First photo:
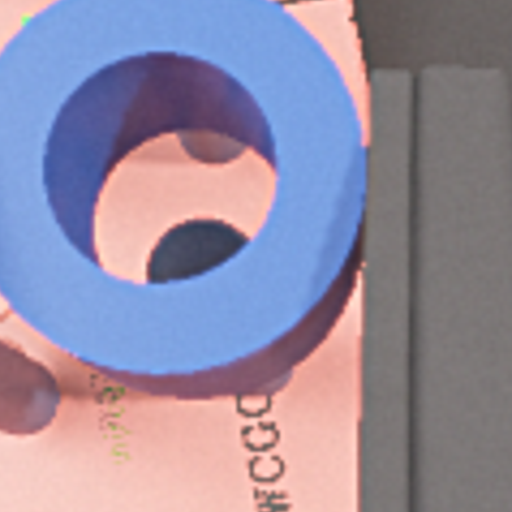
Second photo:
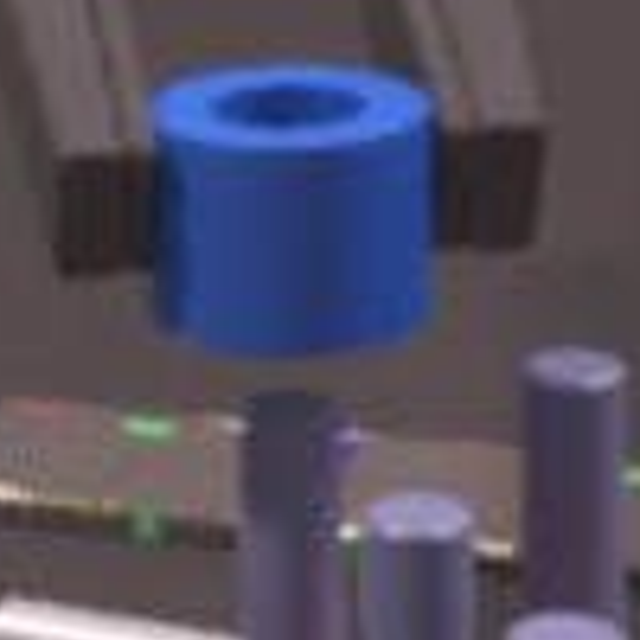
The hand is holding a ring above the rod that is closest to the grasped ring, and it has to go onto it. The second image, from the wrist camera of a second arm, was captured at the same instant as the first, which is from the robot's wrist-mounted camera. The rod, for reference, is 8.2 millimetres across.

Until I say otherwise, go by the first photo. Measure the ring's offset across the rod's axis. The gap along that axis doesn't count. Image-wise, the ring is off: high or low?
High
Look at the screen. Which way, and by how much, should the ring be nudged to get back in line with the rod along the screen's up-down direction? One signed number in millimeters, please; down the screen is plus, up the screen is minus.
+2 mm
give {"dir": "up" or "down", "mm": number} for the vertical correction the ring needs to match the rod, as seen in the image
{"dir": "down", "mm": 2}
